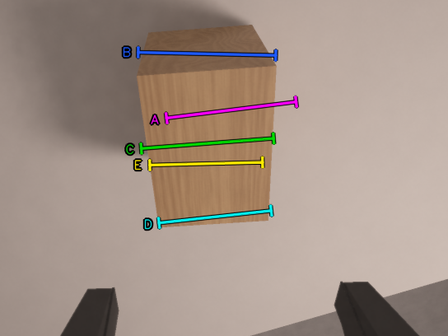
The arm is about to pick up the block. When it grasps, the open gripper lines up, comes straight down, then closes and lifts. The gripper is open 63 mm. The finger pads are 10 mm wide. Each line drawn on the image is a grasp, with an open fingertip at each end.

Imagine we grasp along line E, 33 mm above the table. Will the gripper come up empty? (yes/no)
no
